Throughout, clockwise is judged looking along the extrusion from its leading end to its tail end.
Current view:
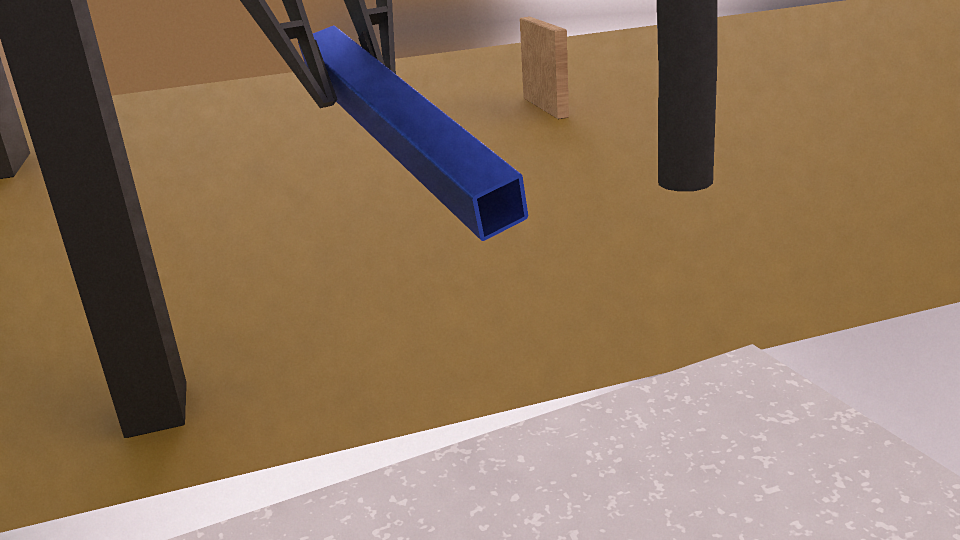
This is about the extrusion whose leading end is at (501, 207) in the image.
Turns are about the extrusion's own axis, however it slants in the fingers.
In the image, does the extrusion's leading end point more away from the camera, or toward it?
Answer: Toward

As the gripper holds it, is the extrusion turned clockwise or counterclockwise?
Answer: Counterclockwise
